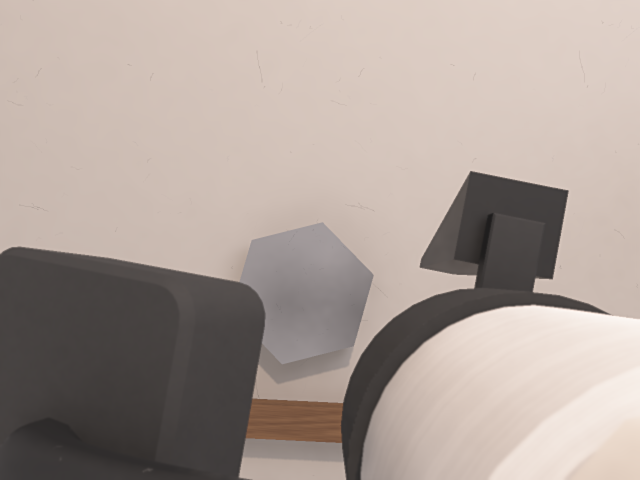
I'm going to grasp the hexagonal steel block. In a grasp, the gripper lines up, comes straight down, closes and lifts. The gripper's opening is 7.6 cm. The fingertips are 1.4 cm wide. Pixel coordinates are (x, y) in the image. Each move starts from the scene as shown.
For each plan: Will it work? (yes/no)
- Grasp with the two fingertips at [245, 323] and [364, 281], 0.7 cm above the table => no
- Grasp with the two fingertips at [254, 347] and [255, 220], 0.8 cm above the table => no
